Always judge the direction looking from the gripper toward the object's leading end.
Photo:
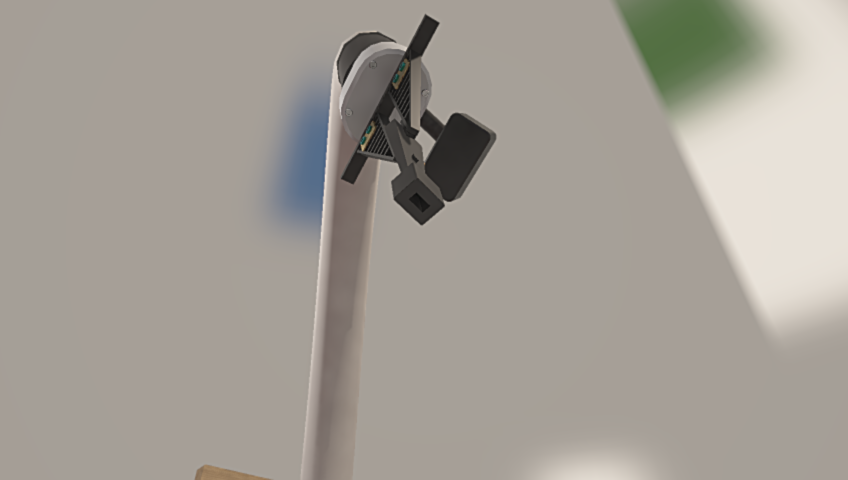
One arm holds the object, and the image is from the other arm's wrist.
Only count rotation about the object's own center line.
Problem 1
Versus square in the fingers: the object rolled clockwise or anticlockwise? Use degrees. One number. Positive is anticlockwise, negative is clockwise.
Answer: +18
